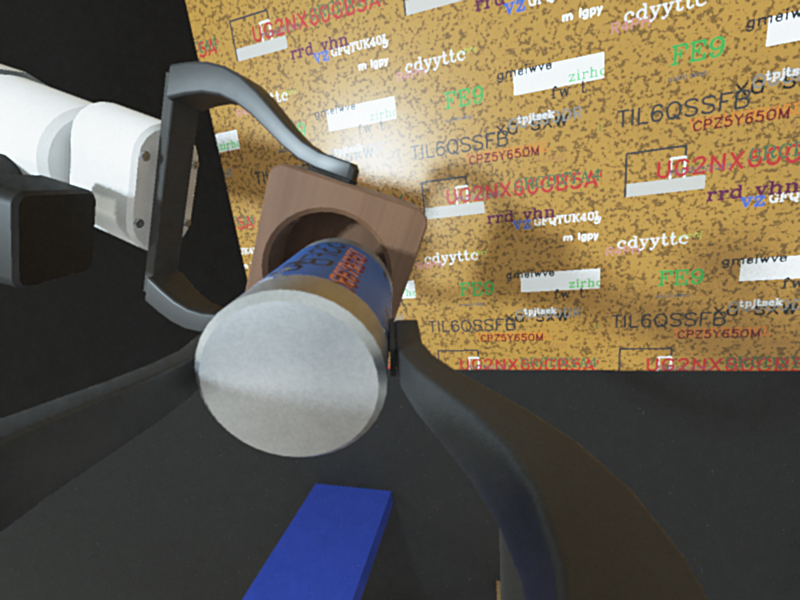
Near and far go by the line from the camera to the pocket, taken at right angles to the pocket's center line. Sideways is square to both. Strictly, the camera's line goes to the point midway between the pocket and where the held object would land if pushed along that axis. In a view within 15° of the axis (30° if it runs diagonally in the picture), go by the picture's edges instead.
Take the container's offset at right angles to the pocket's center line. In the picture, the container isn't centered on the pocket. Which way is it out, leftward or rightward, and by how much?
Rightward, 8.1 mm
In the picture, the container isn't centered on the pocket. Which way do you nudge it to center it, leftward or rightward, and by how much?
Leftward, 8.1 mm
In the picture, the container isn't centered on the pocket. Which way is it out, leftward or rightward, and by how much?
Rightward, 8.1 mm
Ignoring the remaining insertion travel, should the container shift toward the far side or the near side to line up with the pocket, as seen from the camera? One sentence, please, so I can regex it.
It should shift toward the near side.
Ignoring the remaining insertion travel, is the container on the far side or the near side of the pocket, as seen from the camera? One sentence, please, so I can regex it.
It is on the far side.
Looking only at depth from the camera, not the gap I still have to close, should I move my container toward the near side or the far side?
Toward the near side.
